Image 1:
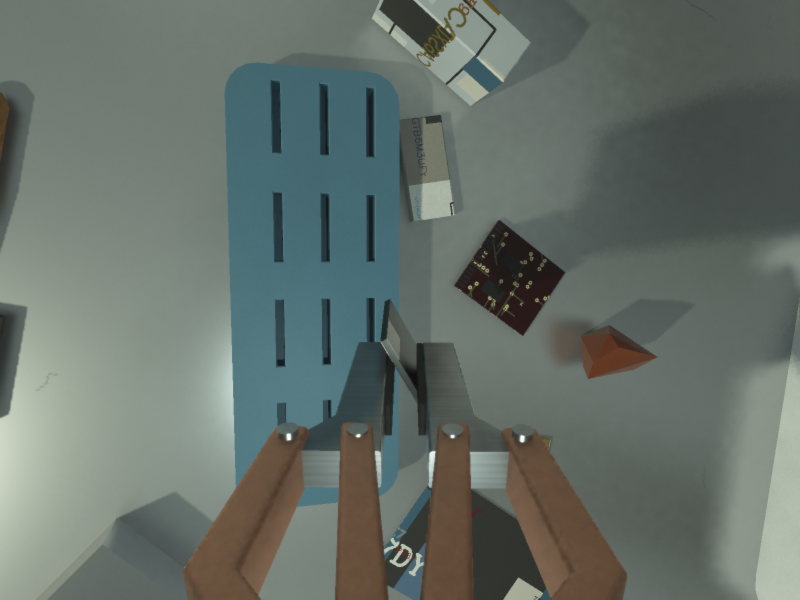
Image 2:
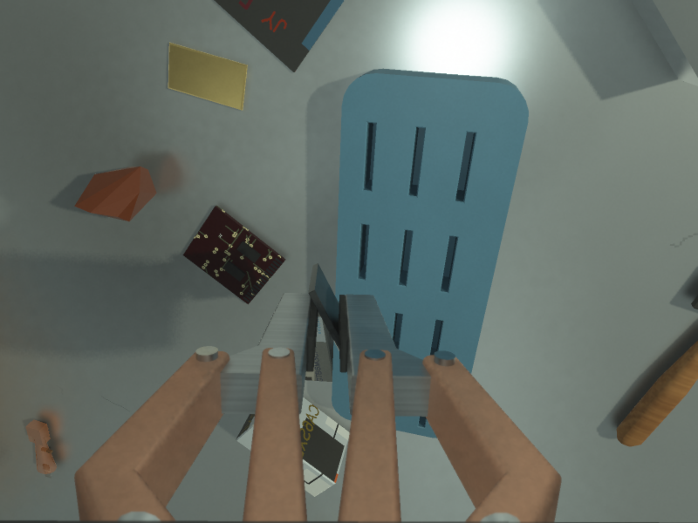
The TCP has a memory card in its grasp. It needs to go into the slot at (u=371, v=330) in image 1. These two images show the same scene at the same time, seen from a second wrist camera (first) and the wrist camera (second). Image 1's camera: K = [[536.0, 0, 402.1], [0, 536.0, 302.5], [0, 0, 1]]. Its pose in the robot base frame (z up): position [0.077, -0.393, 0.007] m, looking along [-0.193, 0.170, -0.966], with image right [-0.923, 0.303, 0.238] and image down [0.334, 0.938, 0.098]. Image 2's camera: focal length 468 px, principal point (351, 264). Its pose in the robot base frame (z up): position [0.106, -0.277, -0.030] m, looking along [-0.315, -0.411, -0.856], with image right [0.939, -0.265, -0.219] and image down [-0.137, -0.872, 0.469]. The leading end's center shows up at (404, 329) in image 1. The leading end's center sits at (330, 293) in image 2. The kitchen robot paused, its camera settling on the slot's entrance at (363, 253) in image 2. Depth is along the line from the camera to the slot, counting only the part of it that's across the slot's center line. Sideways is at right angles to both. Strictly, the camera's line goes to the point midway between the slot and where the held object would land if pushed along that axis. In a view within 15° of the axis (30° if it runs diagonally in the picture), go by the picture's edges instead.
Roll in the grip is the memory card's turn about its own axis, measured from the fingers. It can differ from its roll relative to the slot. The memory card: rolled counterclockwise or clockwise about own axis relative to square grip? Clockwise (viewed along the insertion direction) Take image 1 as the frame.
Counterclockwise
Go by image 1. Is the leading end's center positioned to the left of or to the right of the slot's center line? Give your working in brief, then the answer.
Leading end at (404, 329), slot at (371, 330)
Gap along the axis ≈ 26.2 mm
Pushed straight in, it lands at (387, 319)
Its miss has a component of 16.6 px right
Scale that way ≈ 2.54 px/mm
Offset = 16.6 / 2.54 = 6.5 mm
=> Right
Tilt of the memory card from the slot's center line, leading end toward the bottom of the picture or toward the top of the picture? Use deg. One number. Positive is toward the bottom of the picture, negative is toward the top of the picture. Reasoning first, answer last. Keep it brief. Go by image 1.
Leading end at (404, 329)
30 mm back along its center line: (403, 370)
If it were straight, that would be at (429, 344)
The difference has a component of 26.6 px toward the bottom of the picture
At about 3.44 px/mm, that's 26.6 / 3.44 = 7.7 mm
Its rear end leans asin(7.7 / 30) = 15° that way, so its leading end points toward the top of the picture
=> -15
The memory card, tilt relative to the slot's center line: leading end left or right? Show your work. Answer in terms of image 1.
Leading end at (404, 329)
30 mm back along its center line: (403, 370)
If it were straight, that would be at (429, 344)
The difference has a component of 24.0 px left
At about 3.37 px/mm, that's 24.0 / 3.37 = 7.1 mm
Its rear end leans asin(7.1 / 30) = 14° that way, so its leading end points right
=> Right
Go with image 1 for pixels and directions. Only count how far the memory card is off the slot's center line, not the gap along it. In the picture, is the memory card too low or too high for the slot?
It's too high in the picture.
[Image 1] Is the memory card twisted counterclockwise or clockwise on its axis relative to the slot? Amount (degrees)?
30 deg counterclockwise
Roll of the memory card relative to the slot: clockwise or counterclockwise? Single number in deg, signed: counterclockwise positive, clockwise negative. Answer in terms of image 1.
+30
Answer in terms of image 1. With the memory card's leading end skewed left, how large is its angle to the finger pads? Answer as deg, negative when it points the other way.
0
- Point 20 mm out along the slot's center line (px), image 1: (381, 338)
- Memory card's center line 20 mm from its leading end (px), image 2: (330, 312)
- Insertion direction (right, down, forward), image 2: [0.22, -0.47, 0.86]
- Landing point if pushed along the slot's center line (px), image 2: (346, 259)
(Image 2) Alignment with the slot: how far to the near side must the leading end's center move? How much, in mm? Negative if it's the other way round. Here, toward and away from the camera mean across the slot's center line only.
+6.0
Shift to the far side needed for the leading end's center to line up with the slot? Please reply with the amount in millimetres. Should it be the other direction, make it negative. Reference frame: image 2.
-6.0
